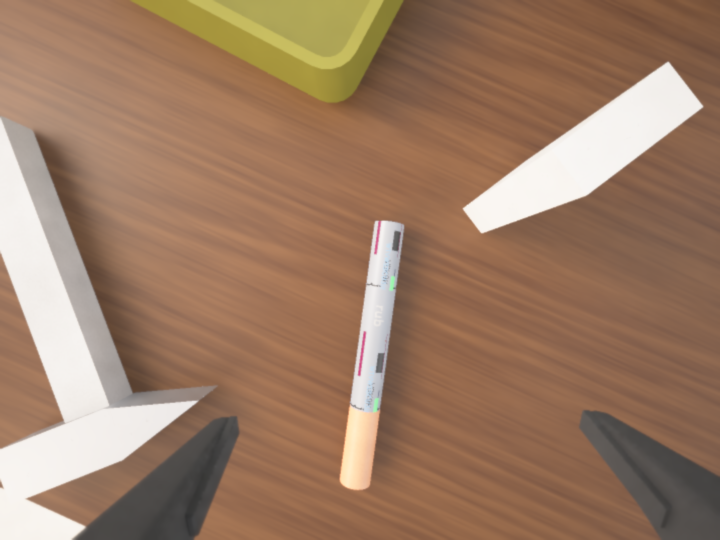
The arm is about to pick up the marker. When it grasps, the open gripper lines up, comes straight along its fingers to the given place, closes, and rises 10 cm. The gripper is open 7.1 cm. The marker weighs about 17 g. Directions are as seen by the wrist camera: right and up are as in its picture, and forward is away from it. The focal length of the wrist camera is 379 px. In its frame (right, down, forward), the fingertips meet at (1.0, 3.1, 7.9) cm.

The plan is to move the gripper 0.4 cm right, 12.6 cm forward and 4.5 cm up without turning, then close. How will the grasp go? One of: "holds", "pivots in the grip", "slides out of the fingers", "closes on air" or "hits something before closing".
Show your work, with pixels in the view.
Open fingertips: (320, 245) and (451, 243)
Their height above the table: 1.0 cm
Way in: clear.
The fingers overlap it by 0.8 cm from their tips.
Width at the pads: 1.5 cm
Once gripped, the pads press on it about 20° from head-on.
Weight: about 17 g
Center of mass: (372, 352)
The pads can hold that.
Answer: holds
